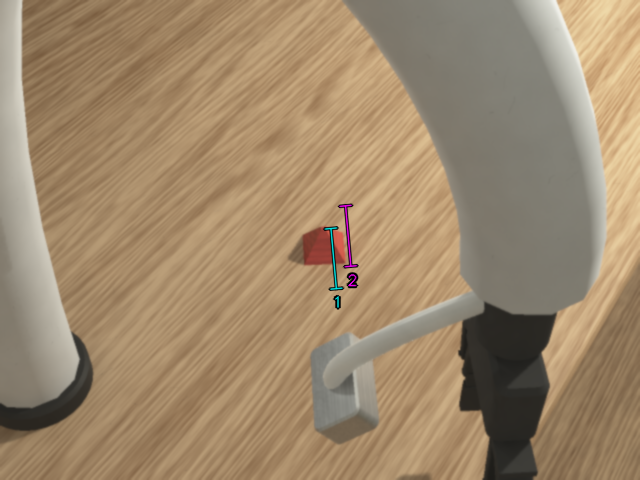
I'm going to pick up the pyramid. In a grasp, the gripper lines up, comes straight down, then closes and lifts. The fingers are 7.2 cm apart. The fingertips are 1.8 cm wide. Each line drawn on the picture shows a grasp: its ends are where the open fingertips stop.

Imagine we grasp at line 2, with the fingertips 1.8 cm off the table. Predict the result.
The fingers miss it, and close on air.
